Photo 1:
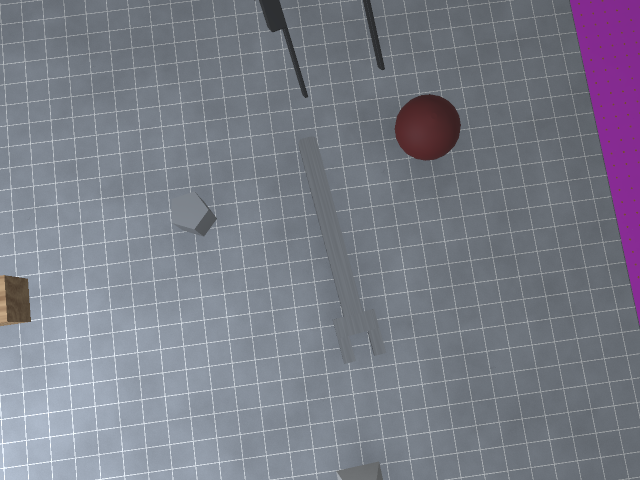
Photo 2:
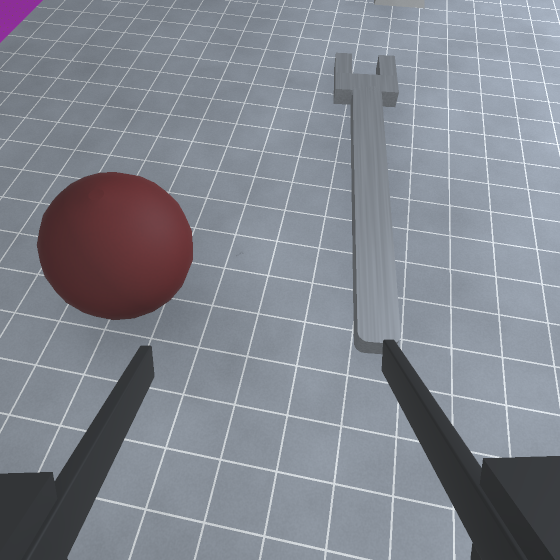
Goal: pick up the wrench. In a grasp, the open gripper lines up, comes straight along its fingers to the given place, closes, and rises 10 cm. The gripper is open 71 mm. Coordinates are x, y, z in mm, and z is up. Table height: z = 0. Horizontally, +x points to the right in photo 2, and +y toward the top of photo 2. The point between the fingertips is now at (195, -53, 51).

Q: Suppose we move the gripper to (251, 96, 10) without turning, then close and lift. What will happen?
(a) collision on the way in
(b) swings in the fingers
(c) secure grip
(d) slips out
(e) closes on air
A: c

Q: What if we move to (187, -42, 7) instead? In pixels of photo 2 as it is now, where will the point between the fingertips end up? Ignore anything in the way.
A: (250, 376)

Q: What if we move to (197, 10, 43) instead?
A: (275, 221)
